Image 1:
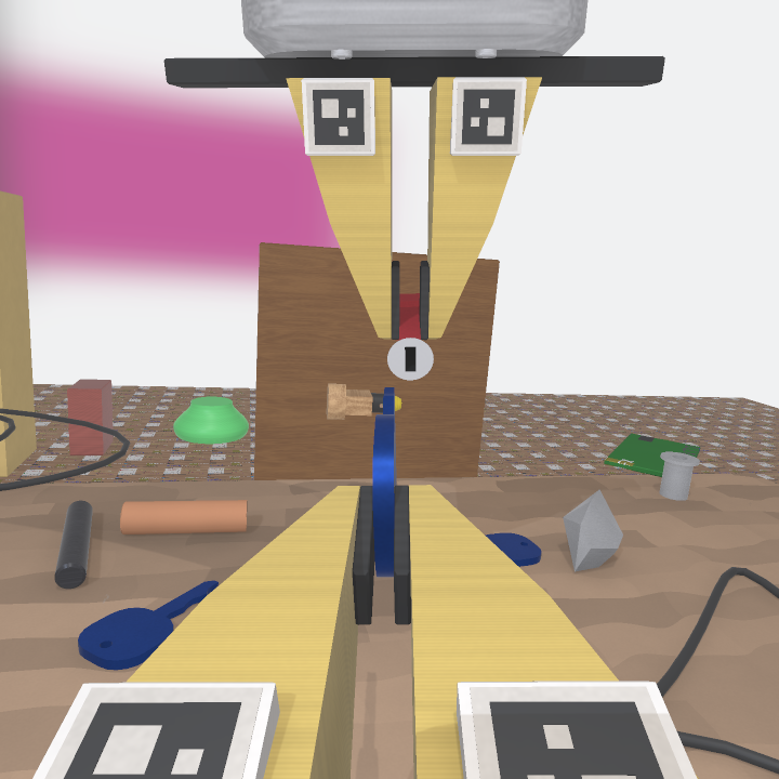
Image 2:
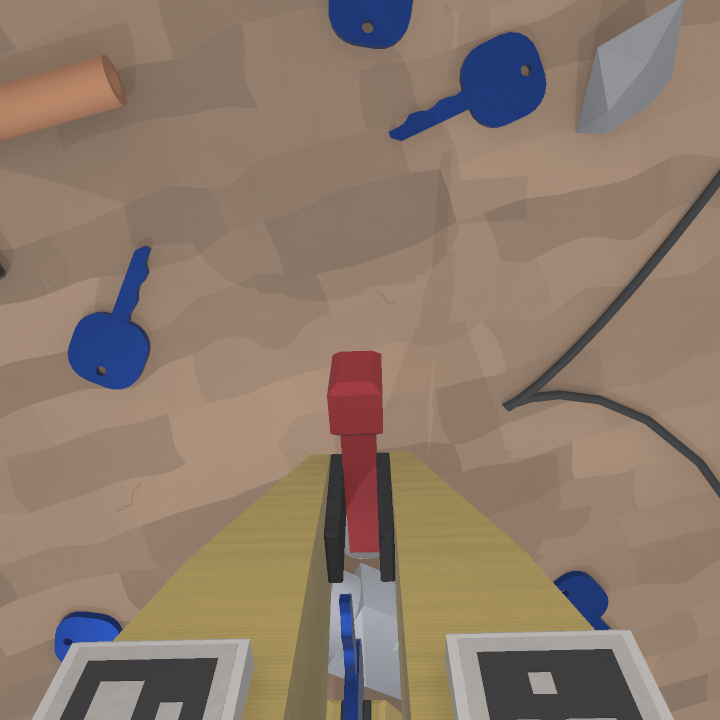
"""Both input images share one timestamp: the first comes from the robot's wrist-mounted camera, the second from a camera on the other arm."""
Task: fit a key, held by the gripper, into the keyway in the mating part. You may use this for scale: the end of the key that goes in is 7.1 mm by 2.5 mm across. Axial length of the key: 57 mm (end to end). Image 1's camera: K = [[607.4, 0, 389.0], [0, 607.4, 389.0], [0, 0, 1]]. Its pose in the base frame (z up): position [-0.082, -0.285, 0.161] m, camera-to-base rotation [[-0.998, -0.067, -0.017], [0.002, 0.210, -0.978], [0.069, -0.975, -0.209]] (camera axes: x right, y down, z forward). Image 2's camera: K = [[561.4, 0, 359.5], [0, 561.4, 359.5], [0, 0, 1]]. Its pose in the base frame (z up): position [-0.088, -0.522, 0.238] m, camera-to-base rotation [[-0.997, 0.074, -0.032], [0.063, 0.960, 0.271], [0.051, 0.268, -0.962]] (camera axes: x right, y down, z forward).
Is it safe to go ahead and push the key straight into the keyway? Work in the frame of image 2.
Not yet. Move the key 5.6 mm right. Then guide it straight in.
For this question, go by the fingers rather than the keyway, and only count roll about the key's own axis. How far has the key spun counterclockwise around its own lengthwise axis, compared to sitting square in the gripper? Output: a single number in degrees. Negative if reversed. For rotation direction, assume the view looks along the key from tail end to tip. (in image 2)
0
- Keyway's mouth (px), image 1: (410, 359)
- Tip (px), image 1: (389, 391)
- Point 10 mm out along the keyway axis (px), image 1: (411, 374)
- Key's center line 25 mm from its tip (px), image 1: (387, 443)
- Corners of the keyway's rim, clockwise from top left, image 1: (404, 346), (415, 346), (415, 371), (405, 371)
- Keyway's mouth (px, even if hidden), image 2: (365, 533)
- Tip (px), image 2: (344, 598)
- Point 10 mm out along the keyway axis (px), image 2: (367, 566)
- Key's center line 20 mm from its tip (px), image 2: (349, 650)
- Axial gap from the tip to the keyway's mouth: 20.5 mm
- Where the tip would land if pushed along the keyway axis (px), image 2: (338, 535)
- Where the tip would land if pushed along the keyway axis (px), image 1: (390, 358)
